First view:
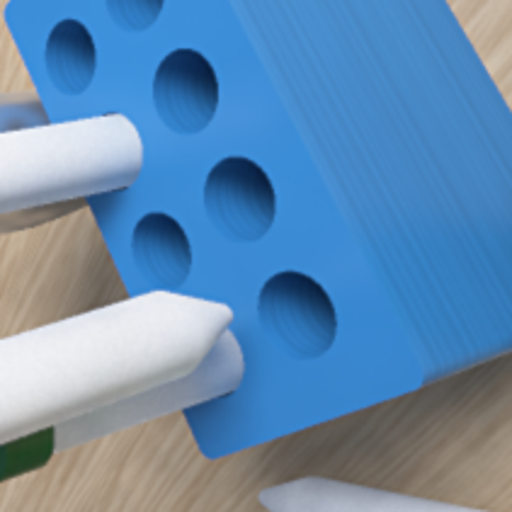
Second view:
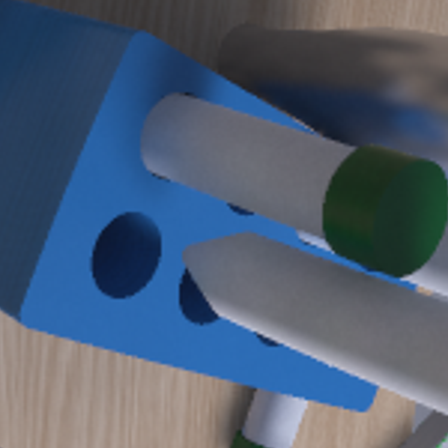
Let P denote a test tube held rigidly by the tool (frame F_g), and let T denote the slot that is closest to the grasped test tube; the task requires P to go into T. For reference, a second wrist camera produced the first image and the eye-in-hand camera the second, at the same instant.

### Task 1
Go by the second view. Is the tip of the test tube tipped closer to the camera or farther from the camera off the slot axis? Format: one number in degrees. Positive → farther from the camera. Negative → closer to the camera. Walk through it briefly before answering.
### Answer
If it were straight, the test tube would be seen about 44° from end-on
It's seen about 43° from end-on
Its tail end leans 44 - 43 = 1° closer to the camera, so its tip points farther from the camera
Final answer: 1
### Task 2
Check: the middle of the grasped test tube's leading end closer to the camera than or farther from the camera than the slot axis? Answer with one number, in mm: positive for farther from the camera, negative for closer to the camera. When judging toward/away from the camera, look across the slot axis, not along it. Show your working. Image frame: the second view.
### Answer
The second view: tip at (189, 254), slot at (127, 255)
The first view: tip at (224, 314), slot at (295, 315)
Let g be the gap along the axis, d the offset away from the second view's camera, and s the offset downward in the second view
s ≈ -4.7 mm
In the second view it looks 9.8 mm out along the axis: 0.66 g + 0.75 d + 0.01 s = 9.8
In the first view it looks -3.8 mm across the axis (down is positive): -1.0 d - 0.05 s = -3.8
Solving: g = 10.3 mm, d = 4.0 mm
Final answer: 4.0
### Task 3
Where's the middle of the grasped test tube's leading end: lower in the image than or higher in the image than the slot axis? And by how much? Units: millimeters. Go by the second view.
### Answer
higher, 4.7 mm
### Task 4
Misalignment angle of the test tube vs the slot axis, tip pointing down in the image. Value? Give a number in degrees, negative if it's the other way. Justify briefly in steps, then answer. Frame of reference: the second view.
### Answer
Tip at (189, 254)
50 mm back along its center line: (410, 343)
If it were straight, that would be at (412, 352)
The difference has a component of 7.3 px up in the image
At about 6.93 px/mm, that's 7.3 / 6.93 = 1.1 mm
Its tail end leans asin(1.1 / 50) = 1° that way, so its tip points down in the image
Final answer: 1
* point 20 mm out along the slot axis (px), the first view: (212, 342)
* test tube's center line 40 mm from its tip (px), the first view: (39, 378)
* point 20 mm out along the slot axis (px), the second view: (199, 290)
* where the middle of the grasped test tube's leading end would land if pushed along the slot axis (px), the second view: (153, 238)
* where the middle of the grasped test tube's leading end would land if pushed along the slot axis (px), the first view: (265, 302)
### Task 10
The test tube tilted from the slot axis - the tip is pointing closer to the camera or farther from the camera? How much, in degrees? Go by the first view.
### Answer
closer, 1°
